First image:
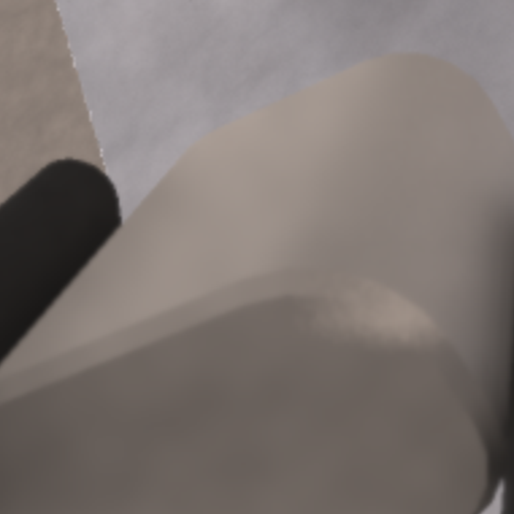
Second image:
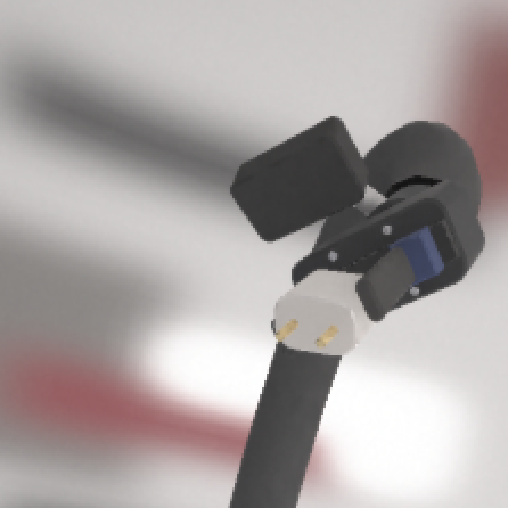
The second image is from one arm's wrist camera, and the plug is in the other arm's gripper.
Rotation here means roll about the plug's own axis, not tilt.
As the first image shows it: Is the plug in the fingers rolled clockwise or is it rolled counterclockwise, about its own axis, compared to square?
Counterclockwise
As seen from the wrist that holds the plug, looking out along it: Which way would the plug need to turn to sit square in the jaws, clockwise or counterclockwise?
Clockwise
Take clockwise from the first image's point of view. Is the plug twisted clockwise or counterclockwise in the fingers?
Counterclockwise
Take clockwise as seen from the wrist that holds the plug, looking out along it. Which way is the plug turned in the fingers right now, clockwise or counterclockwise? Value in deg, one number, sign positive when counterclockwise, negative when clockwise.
29
